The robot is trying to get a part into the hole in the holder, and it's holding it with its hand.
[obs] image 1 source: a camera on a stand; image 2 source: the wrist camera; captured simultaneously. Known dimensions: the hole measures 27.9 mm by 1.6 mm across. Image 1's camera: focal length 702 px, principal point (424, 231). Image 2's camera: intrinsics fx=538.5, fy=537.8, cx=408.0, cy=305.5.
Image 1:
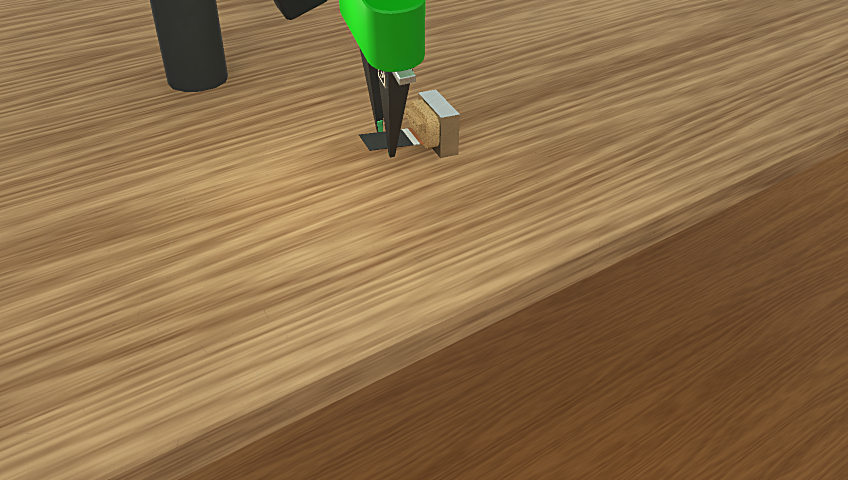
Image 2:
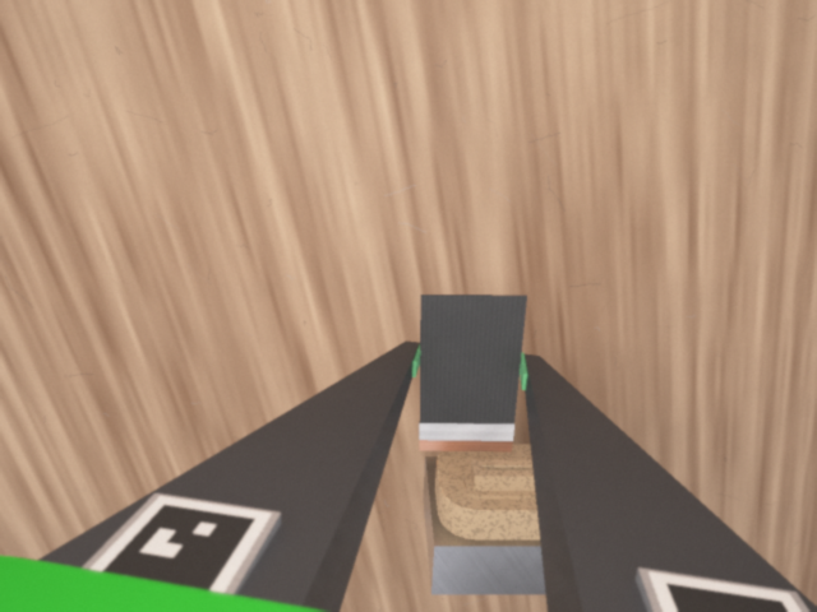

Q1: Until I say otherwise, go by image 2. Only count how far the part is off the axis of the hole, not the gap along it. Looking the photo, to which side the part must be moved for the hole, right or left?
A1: Right
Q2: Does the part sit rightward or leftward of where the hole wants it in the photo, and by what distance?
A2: Leftward, 19.4 mm
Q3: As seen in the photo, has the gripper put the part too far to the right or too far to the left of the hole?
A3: It has put it too far to the left.
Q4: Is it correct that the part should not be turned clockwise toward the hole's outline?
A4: Yes
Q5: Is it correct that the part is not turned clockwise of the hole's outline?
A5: No
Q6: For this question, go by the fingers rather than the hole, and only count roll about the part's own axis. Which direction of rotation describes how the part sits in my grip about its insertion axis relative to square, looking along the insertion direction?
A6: Counterclockwise
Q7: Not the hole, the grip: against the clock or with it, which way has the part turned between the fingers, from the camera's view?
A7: against
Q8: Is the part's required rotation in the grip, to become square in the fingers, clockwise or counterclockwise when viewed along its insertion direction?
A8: Clockwise
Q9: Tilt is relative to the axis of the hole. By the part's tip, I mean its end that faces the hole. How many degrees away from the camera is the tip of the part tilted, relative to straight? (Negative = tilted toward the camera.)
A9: 6°
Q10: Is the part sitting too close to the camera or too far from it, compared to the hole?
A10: Too far
